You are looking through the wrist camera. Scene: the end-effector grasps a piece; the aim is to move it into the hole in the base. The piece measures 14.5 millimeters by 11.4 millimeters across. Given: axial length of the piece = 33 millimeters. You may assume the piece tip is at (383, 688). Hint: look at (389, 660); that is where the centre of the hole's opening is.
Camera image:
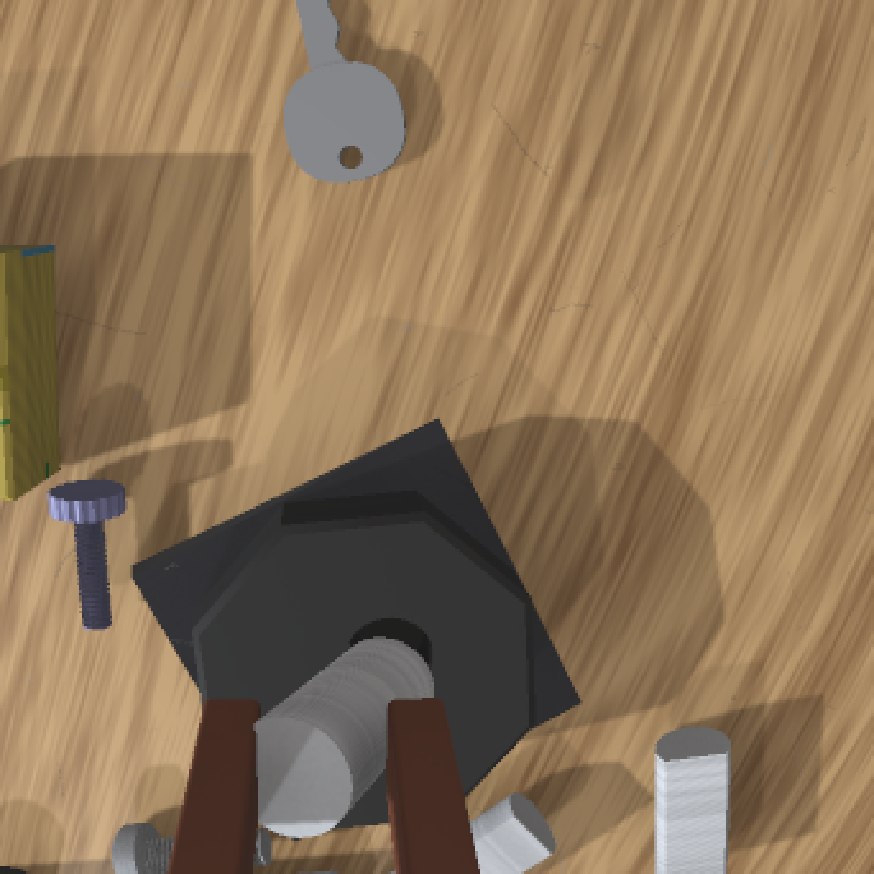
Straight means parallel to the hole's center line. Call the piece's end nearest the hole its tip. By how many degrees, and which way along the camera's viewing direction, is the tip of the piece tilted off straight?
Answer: 8° away from the camera

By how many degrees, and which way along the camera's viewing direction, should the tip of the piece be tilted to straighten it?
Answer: 8° toward the camera

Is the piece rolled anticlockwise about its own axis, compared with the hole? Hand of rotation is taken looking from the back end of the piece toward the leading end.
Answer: no

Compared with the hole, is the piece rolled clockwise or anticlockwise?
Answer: clockwise

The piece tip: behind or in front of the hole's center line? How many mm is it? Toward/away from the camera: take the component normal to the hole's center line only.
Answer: in front, 7.2 mm

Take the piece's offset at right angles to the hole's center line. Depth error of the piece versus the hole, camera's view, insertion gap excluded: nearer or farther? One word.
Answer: nearer

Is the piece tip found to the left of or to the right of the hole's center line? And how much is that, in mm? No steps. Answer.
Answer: left, 1.6 mm

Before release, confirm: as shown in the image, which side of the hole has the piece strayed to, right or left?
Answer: Left

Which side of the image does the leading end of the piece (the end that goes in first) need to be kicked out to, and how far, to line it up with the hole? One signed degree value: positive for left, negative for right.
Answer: 21°

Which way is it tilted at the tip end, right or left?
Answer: right
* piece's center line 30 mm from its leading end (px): (299, 769)
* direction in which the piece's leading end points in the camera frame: [0.40, -0.05, 0.92]
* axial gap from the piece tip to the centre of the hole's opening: 28.2 mm
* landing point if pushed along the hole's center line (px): (372, 622)
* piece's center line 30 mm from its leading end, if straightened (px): (400, 791)
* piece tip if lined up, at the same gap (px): (402, 732)
